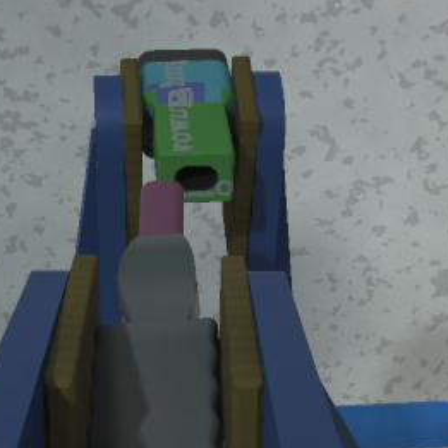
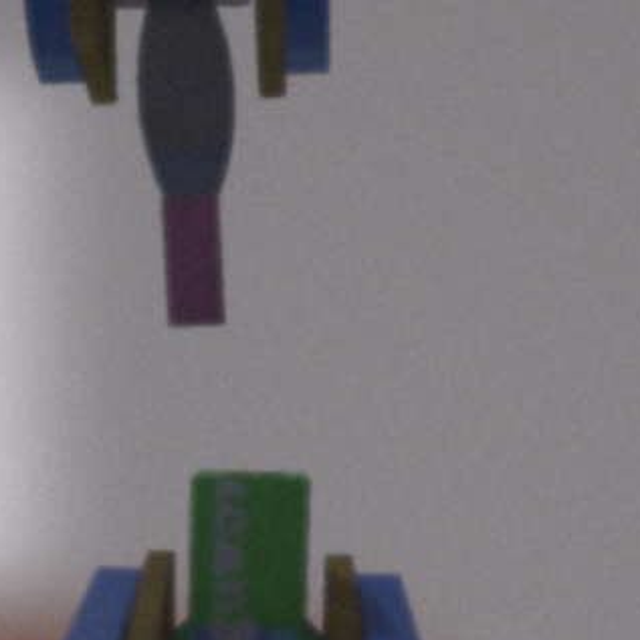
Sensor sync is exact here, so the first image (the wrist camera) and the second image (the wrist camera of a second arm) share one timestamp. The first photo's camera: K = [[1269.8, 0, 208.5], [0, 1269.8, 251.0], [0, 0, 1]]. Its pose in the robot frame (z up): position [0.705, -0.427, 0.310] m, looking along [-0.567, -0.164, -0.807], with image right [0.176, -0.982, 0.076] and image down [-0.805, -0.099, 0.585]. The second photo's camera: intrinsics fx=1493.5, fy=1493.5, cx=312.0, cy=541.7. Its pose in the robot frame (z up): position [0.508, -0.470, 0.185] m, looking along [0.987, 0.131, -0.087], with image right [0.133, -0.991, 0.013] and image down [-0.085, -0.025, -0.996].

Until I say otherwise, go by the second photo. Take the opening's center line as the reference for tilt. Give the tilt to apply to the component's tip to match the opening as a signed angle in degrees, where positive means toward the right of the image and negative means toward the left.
-4.2°
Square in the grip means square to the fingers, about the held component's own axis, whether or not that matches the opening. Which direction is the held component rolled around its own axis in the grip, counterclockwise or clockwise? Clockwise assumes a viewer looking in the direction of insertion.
counterclockwise
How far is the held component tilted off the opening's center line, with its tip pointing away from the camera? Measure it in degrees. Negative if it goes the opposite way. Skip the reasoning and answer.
+2.7
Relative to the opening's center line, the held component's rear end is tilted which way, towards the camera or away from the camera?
towards
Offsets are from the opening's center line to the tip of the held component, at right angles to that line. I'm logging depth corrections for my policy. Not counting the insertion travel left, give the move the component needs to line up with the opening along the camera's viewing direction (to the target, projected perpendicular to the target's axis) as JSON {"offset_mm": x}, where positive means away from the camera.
{"offset_mm": -6.2}
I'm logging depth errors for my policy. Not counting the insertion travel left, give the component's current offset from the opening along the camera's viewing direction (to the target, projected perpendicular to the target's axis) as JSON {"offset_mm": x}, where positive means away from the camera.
{"offset_mm": 6.2}
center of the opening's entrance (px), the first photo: (196, 178)
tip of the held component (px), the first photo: (161, 190)
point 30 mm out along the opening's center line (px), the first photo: (219, 335)
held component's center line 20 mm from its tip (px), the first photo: (159, 309)
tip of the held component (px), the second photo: (197, 326)
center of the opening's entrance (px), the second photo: (251, 472)
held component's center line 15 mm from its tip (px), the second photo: (186, 139)
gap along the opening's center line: 11.7 mm
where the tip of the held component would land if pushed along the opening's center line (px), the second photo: (194, 468)
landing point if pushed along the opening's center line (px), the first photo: (156, 137)
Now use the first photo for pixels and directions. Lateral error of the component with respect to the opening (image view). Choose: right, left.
Left
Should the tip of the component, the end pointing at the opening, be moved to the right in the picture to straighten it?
No
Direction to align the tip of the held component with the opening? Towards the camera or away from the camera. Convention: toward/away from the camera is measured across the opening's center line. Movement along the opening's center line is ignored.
away
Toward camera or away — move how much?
6.5 mm away from the camera.
